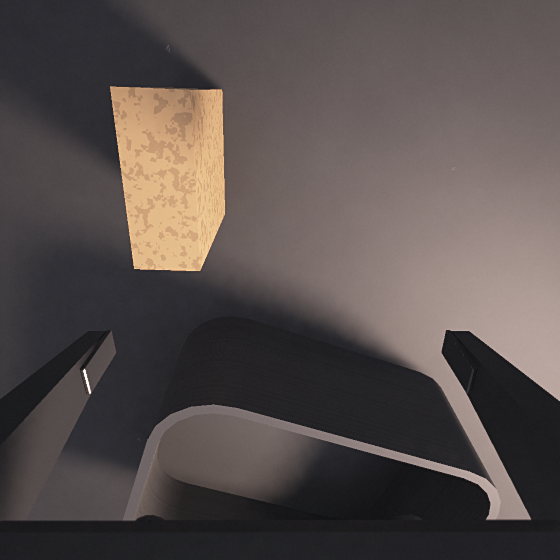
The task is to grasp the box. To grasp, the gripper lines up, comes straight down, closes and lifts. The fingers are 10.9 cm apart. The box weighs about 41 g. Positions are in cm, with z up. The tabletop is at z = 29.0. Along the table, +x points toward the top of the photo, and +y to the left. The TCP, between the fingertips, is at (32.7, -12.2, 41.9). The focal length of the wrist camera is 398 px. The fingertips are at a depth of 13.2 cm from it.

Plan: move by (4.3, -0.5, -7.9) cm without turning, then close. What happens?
A finger hits the box on the way in.

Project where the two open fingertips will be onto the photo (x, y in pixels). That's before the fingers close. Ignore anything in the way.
(171, 167) and (406, 167)

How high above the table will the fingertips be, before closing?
5.0 cm

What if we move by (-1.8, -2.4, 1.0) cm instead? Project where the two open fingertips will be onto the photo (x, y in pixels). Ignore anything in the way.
(186, 404) and (518, 404)
